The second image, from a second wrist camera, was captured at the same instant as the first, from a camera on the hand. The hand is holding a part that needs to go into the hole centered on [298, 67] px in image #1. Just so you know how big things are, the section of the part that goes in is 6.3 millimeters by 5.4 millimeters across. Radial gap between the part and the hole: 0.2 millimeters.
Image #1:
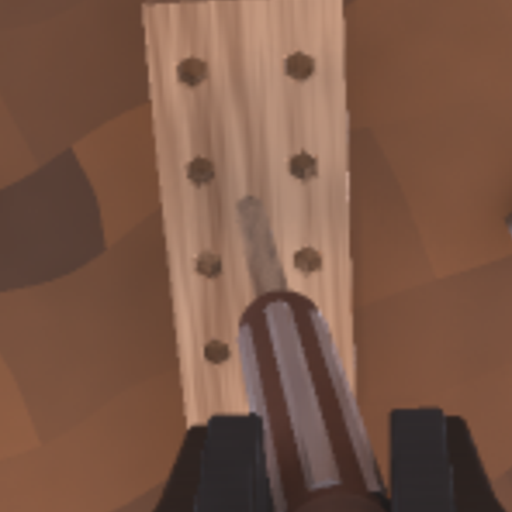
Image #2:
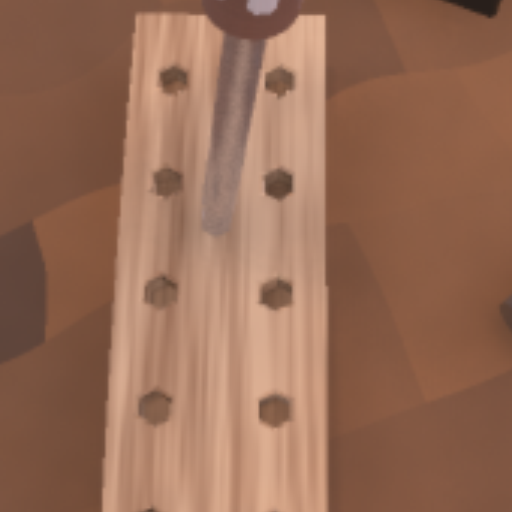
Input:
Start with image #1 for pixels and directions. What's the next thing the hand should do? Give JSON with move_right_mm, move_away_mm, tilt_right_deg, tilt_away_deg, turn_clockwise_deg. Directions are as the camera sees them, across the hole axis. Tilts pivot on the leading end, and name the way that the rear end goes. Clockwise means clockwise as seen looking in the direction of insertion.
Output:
{"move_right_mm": 5.6, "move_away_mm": -32.7, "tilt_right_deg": -7, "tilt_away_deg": 8, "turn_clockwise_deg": 0}
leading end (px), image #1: [249, 208]
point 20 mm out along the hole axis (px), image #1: [294, 96]
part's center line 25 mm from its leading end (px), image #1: [258, 241]
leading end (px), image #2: [215, 223]
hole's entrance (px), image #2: [279, 79]
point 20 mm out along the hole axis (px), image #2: [276, 34]
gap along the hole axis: 0.6 mm
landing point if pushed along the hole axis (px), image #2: [215, 224]
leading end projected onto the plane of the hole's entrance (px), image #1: [249, 206]
